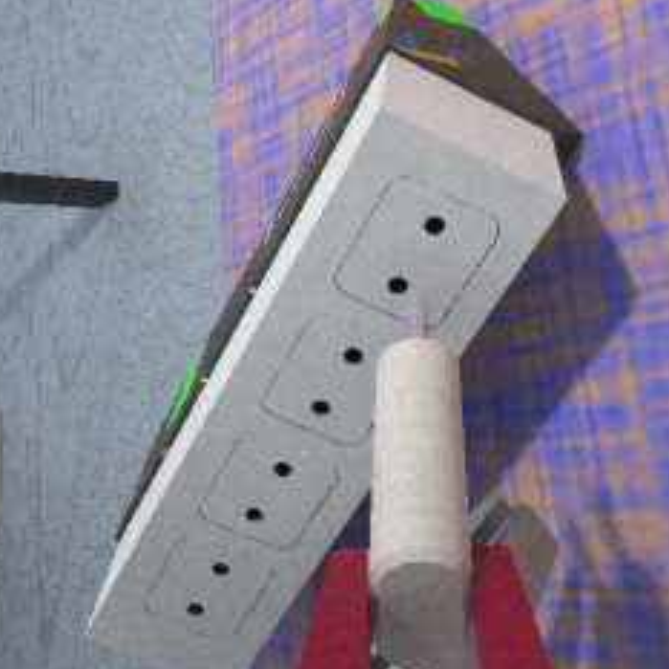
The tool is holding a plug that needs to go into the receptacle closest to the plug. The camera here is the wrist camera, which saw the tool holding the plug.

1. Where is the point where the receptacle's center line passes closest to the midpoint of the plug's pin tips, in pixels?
(412, 318)
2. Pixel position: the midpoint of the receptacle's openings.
(415, 256)
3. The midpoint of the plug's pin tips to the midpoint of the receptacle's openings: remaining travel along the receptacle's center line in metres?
0.025 m
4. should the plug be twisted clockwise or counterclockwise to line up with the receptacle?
clockwise
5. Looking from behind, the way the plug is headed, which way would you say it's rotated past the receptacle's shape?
Counterclockwise.
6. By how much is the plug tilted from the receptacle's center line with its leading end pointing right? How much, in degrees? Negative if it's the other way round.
-2
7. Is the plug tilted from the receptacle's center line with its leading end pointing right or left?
Left
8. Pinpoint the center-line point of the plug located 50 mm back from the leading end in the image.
(420, 536)
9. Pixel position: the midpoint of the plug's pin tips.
(418, 332)
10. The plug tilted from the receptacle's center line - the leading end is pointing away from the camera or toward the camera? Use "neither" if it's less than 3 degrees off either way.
Toward
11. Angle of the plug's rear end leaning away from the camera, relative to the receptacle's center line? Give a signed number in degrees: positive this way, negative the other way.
+6
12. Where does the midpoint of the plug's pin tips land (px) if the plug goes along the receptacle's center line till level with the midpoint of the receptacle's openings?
(420, 269)
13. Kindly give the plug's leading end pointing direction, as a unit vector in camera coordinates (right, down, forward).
[-0.01, -0.50, 0.86]
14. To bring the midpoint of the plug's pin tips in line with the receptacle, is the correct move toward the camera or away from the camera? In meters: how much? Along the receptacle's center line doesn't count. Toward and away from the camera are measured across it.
Toward, 0.004 m
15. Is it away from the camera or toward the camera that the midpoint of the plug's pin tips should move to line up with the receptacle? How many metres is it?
Toward, 0.004 m
